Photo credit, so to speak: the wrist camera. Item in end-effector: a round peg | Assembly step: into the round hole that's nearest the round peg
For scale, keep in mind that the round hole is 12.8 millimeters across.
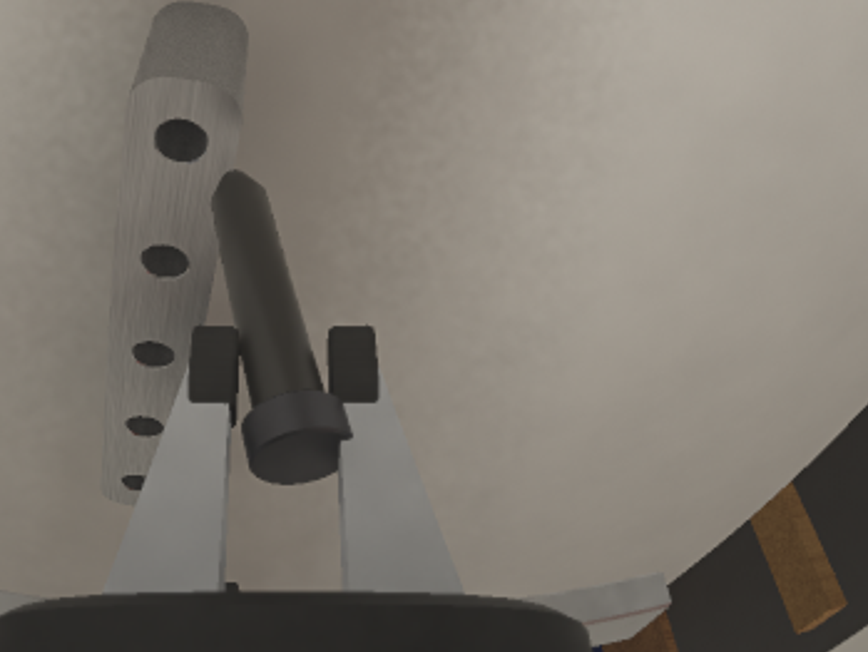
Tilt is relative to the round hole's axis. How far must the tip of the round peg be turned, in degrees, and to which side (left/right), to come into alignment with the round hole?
11.0 degrees, right

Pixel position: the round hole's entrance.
(180, 142)

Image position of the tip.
(234, 180)

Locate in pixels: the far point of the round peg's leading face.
(232, 190)

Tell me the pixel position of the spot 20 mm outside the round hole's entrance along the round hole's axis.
(171, 194)

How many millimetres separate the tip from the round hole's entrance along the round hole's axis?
14 mm

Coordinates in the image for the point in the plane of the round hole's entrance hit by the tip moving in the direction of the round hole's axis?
(237, 143)
